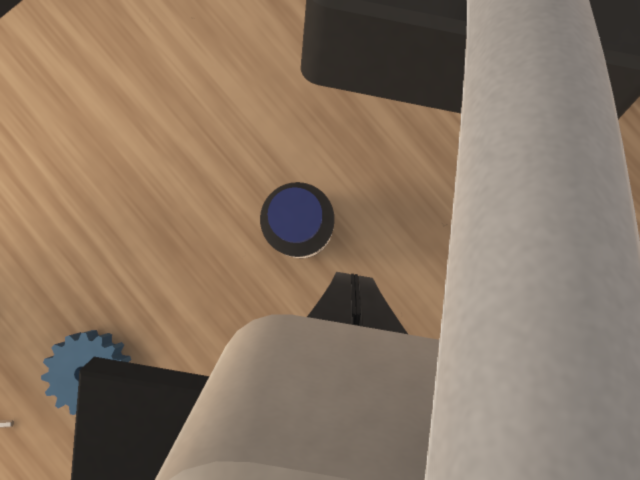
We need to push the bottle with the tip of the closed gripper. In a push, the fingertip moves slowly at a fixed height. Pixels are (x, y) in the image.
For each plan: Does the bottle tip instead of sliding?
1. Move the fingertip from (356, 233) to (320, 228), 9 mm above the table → No
